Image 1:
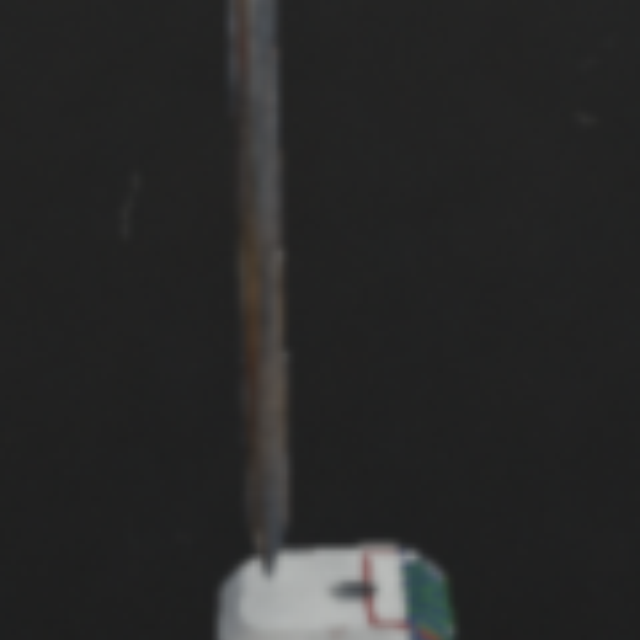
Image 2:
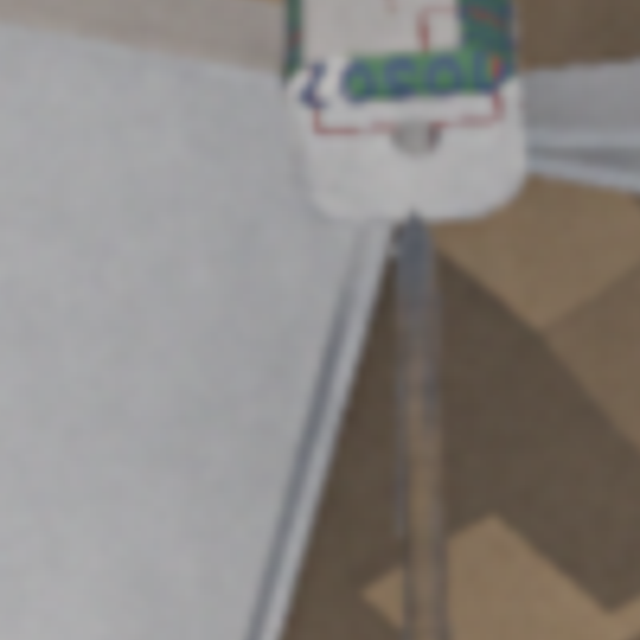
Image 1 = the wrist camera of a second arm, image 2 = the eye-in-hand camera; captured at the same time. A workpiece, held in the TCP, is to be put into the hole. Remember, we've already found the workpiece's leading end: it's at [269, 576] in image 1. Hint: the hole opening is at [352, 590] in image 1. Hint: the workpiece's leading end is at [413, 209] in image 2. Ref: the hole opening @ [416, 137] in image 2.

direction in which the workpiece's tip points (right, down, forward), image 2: [0.00, -0.69, 0.72]
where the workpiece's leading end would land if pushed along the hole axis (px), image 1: [270, 592]
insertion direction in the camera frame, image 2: [0.00, -0.72, 0.69]
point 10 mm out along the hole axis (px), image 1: [344, 451]
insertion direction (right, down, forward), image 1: [0.07, 0.94, 0.33]
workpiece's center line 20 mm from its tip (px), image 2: [419, 399]

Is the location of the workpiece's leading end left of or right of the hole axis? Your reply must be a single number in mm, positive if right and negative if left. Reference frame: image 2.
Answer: -0.3
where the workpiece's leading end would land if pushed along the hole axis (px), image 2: [413, 198]
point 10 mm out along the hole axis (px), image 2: [419, 232]

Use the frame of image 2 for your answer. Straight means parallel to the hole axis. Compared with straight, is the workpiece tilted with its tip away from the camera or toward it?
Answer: It's tilted with its tip away from the camera.

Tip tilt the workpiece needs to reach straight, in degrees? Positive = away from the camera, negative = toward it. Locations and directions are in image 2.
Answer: -2°
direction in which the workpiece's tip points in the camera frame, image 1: [0.03, 0.95, 0.32]

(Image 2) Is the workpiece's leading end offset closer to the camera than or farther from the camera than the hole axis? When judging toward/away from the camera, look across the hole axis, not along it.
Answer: farther
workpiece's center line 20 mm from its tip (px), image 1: [260, 291]
